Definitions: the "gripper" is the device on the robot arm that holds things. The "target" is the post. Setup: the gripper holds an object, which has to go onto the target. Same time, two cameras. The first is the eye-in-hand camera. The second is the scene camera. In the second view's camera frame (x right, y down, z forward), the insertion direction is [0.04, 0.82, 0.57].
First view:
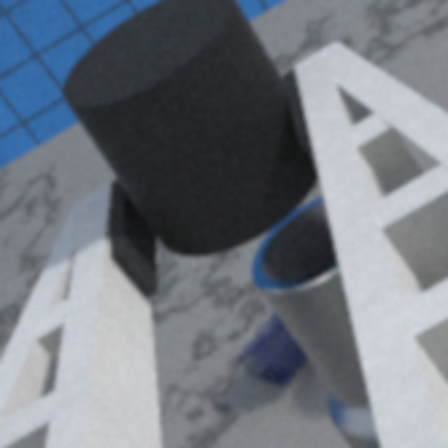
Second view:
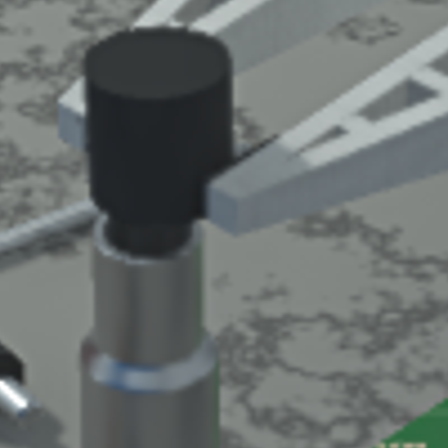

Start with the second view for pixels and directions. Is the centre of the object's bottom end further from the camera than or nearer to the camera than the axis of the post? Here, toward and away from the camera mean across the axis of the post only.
Nearer
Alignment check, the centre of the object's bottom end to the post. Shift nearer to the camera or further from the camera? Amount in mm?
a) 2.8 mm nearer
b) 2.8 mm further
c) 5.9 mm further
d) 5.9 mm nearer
b
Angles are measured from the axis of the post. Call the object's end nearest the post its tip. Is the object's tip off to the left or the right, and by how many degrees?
The right, 2°
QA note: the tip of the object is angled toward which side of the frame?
Right
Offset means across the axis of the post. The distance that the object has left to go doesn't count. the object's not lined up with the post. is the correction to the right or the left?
to the left
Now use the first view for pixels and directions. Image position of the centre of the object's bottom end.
(241, 194)
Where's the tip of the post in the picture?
(311, 239)
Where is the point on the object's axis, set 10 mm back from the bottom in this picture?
(191, 115)
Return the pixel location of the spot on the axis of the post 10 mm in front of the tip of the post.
(259, 165)
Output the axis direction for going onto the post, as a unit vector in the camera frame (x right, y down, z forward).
[0.54, 0.75, 0.38]
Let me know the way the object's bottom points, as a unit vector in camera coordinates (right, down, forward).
[0.50, 0.77, 0.39]
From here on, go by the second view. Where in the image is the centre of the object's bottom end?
(162, 190)
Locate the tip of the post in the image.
(147, 230)
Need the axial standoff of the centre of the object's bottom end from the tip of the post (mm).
7.9
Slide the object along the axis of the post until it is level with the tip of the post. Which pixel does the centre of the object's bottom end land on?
(162, 242)
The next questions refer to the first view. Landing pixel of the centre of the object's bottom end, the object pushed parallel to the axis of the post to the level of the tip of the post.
(282, 251)
